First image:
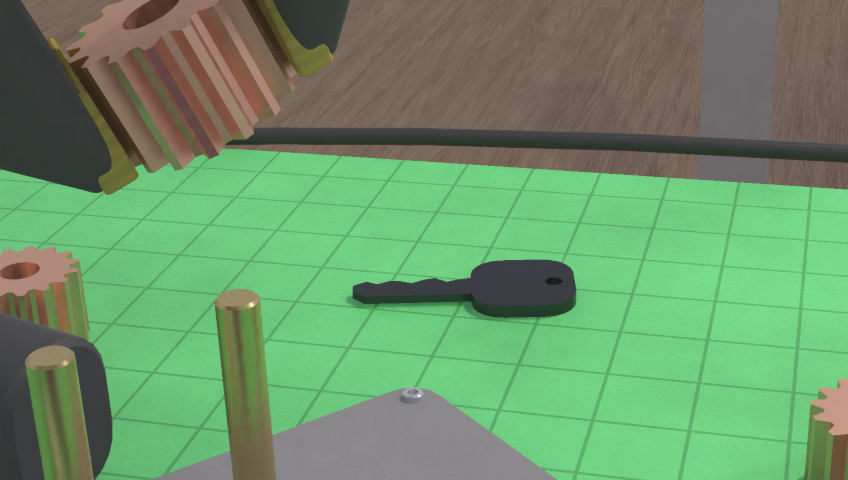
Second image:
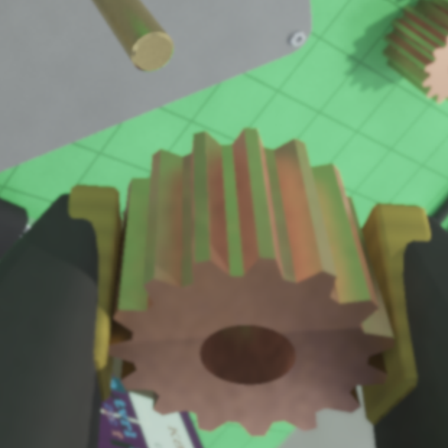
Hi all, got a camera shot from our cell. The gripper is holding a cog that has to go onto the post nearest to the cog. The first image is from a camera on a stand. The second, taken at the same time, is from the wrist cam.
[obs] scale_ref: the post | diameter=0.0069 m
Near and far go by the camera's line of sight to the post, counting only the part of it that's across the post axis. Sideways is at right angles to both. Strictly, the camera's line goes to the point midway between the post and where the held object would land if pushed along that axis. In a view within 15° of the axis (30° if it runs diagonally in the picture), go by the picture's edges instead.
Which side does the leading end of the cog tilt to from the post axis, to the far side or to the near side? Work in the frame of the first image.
Far side

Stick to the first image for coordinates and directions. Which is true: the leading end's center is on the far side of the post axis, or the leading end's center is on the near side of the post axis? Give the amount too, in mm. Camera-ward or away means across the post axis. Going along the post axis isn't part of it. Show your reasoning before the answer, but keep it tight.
The first image: leading end at (213, 115), post at (236, 297)
The second image: leading end at (235, 217), post at (153, 53)
Let g be the gap along the axis, d the offset away from the first image's camera, and s the offset to the right in the first image
s ≈ -0.8 mm
In the first image it looks 25.6 mm out along the axis: 0.9 g + 0.44 d = 25.6
In the second image it looks 20.6 mm out along the axis: 0.61 g - 0.58 d + 0.54 s = 20.6
Solving: g = 30.5 mm, d = -4.2 mm
Answer: Near side, 4.2 mm

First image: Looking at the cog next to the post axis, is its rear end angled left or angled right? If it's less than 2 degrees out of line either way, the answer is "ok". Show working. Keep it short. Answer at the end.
Leading end at (213, 115)
10 mm back along its center line: (178, 56)
If it were straight, that would be at (206, 46)
The difference has a component of 28.9 px left
At about 7.41 px/mm, that's 28.9 / 7.41 = 3.9 mm
Its rear end leans asin(3.9 / 10) = 23° that way, so its leading end points right
Answer: Left
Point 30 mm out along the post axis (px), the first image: (218, 108)
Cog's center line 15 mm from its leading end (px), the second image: (245, 333)
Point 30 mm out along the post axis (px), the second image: (249, 186)
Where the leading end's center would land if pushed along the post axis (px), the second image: (143, 76)
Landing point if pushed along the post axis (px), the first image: (232, 310)

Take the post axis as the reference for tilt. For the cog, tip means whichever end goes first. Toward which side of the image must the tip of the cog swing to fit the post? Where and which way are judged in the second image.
Left
